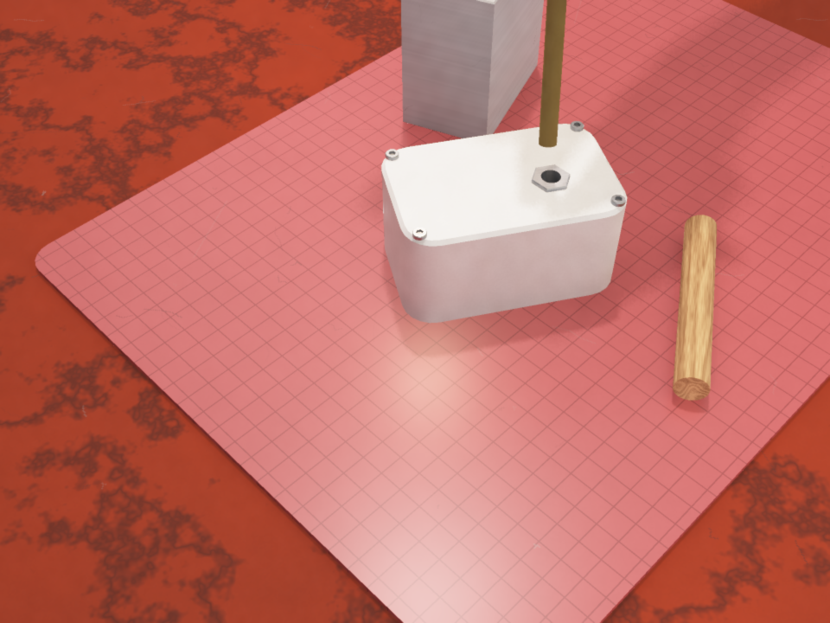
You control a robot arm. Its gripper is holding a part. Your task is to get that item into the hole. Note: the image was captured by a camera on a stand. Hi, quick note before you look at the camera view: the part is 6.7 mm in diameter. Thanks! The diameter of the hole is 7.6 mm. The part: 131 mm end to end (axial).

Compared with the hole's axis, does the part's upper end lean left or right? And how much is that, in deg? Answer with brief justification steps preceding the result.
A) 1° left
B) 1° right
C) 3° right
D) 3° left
Tip at (547, 143)
30 mm back along its center line: (552, 64)
If it were straight, that would be at (555, 74)
The difference has a component of 4.4 px left
At about 2.89 px/mm, that's 4.4 / 2.89 = 1.5 mm
Its upper end leans asin(1.5 / 30) = 3° that way, so its tip points right
Answer: D
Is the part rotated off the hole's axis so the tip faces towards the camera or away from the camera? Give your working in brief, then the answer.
Tip at (547, 143)
30 mm back along its center line: (552, 64)
If it were straight, that would be at (555, 74)
The difference has a component of 13.4 px away from the camera
At about 1.67 px/mm, that's 13.4 / 1.67 = 8.0 mm
Its upper end leans asin(8.0 / 30) = 15° that way, so its tip points towards the camera
Answer: Towards
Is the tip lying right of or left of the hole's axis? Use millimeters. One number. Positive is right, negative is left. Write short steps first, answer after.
Tip at (547, 143), hole at (551, 176)
Gap along the axis ≈ 14.6 mm
Pushed straight in, it lands at (544, 174)
Its miss has a component of 7.2 px left
Scale that way ≈ 2.67 px/mm
Offset = 7.2 / 2.67 = 2.7 mm
Answer: -2.7
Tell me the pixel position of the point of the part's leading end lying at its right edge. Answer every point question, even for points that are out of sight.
(556, 144)
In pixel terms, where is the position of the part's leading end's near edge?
(547, 147)
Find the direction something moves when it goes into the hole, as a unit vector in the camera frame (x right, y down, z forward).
[0.00, 0.67, 0.74]
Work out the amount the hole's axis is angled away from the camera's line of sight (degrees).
50°
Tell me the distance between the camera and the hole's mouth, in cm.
38.6 cm
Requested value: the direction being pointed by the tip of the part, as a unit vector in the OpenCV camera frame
[0.01, 0.85, 0.53]
